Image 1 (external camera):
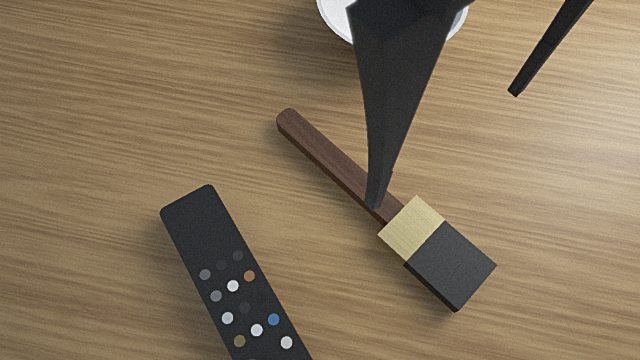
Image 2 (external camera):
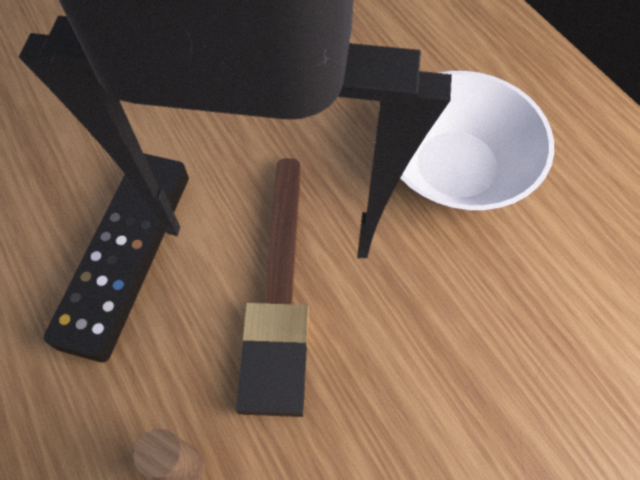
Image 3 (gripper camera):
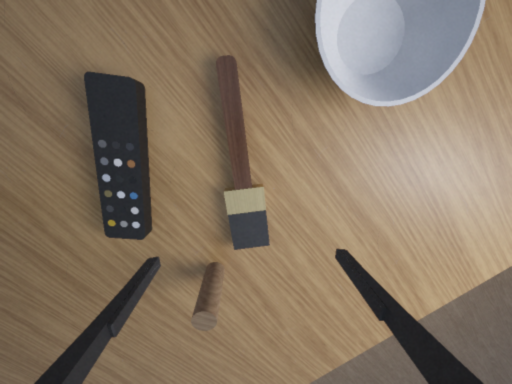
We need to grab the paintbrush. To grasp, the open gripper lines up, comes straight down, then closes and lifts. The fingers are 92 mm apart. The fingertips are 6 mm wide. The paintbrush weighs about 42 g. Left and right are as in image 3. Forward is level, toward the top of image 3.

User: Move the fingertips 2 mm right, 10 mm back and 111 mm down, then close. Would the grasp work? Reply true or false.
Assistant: true
